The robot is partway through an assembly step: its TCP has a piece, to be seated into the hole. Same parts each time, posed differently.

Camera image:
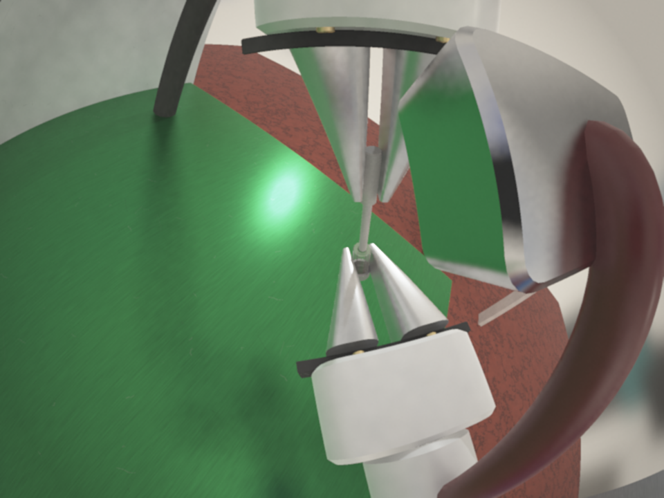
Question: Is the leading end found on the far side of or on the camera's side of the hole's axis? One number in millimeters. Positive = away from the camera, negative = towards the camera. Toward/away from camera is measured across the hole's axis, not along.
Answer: -0.1

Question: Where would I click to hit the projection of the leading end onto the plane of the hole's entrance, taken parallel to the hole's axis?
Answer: [362, 249]

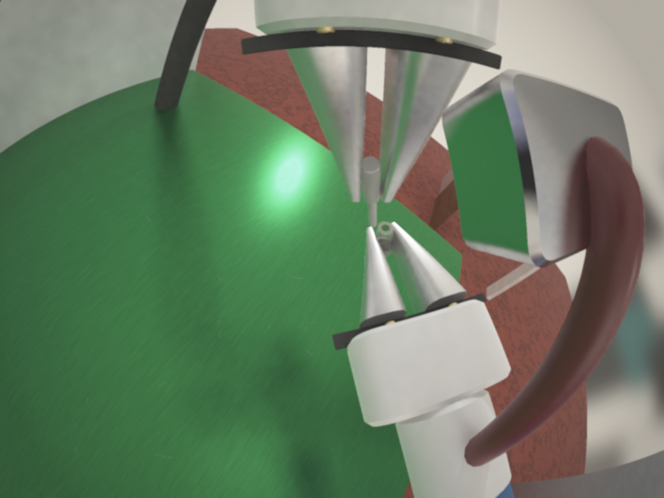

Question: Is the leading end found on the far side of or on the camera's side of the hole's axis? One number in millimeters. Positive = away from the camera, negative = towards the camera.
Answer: -1.8

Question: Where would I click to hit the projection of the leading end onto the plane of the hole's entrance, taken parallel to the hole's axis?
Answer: [372, 228]

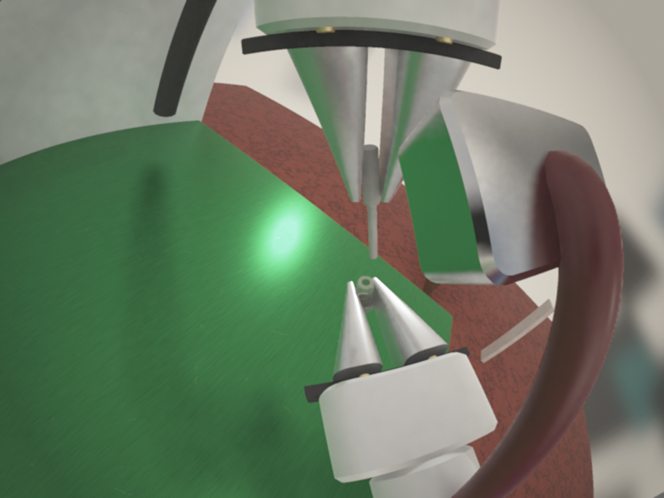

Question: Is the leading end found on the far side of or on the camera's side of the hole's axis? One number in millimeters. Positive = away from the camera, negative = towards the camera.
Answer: +1.5

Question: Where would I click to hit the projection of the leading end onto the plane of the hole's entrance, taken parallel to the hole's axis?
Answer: [370, 280]

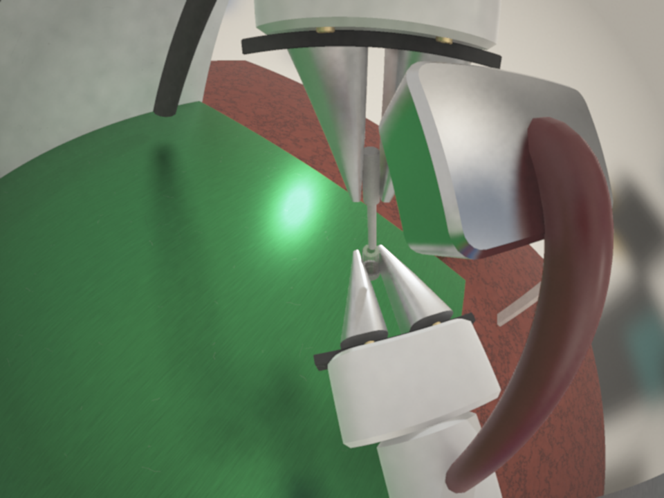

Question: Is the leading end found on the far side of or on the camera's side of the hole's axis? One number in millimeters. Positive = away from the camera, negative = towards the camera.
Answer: -5.9

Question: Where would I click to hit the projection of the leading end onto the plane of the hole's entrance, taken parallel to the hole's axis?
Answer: [371, 257]

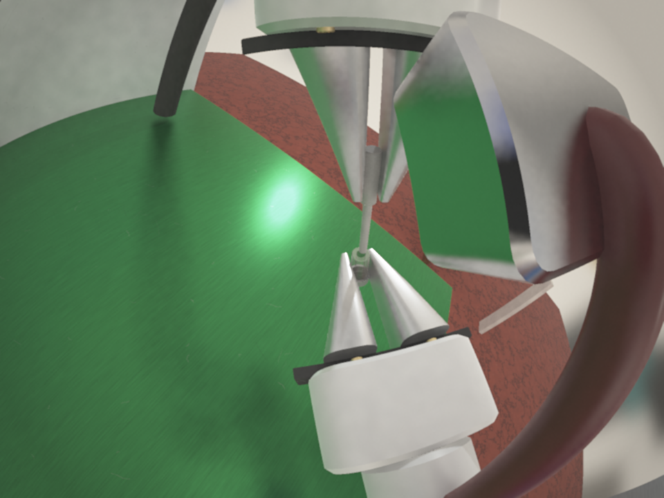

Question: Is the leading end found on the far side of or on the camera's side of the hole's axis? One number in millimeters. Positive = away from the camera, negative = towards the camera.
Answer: +2.2

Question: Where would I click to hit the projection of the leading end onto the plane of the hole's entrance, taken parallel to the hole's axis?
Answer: [362, 251]

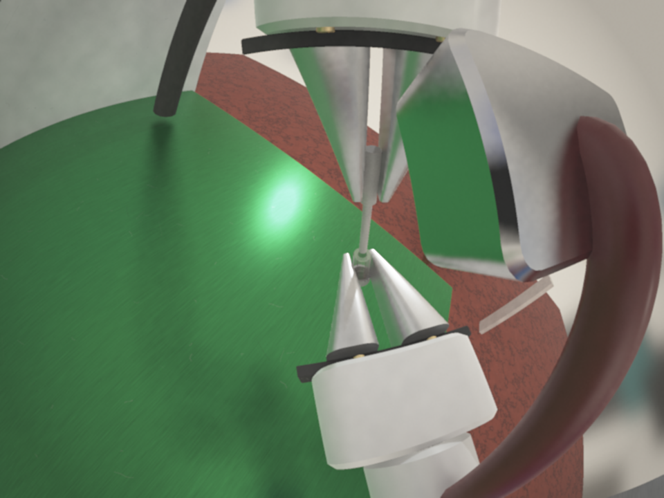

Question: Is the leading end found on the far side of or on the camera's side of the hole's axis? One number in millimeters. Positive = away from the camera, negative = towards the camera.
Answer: +0.4

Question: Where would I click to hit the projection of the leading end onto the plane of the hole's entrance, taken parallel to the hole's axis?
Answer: [362, 253]

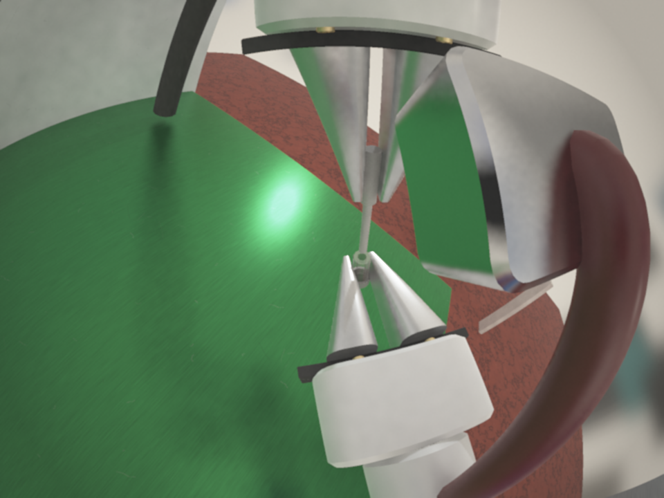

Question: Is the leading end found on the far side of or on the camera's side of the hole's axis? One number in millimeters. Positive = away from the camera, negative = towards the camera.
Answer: 0.0

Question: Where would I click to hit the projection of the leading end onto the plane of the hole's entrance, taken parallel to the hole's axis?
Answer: [362, 256]

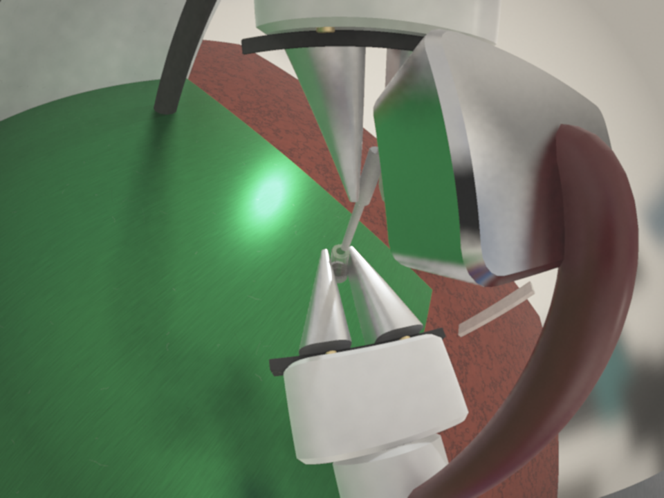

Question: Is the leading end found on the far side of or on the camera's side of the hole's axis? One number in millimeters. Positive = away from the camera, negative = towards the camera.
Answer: 0.0

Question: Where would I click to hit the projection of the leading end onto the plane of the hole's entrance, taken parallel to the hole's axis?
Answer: [344, 251]
